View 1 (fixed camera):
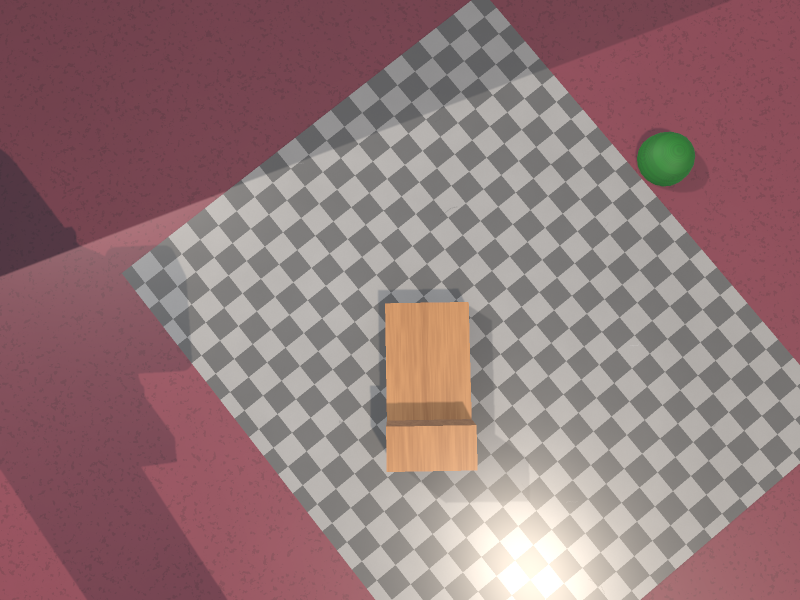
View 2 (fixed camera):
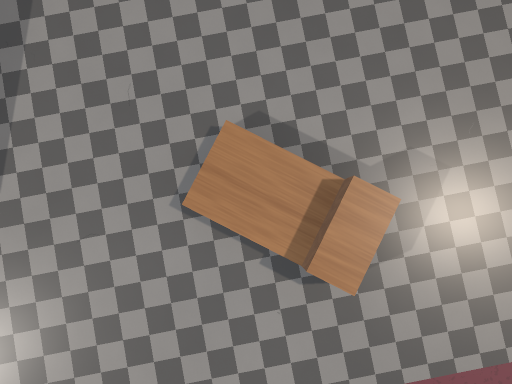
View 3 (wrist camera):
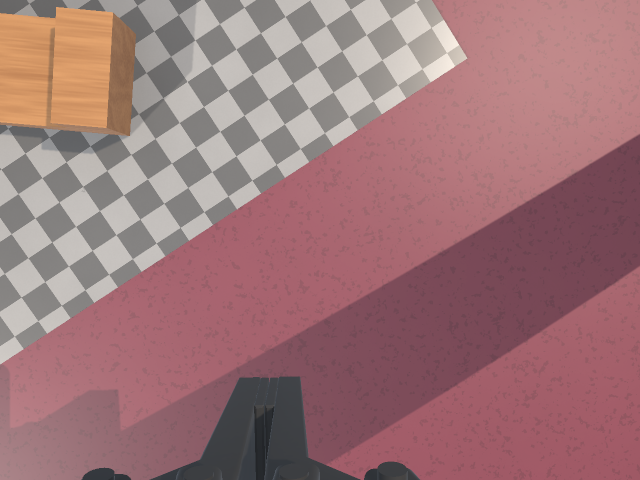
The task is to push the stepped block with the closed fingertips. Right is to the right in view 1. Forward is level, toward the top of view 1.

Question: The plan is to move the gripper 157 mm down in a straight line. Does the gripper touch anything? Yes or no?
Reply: No
